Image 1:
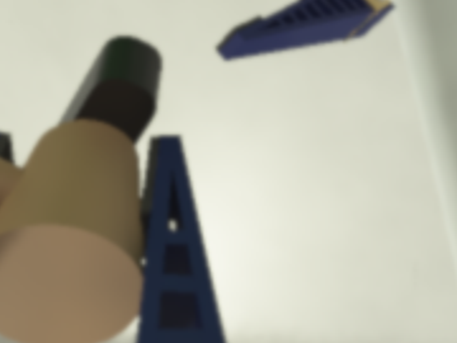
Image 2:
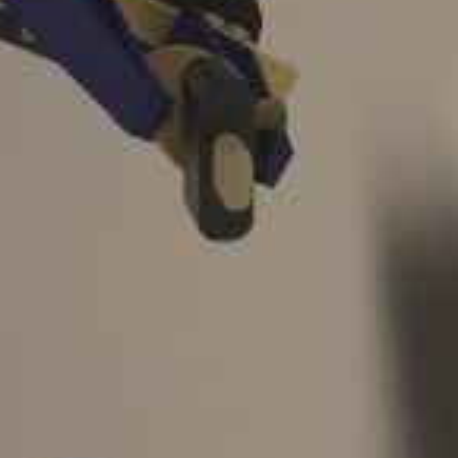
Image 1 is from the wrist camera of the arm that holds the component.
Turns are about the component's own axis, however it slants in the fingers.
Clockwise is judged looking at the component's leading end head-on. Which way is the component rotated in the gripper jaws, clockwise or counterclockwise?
counterclockwise
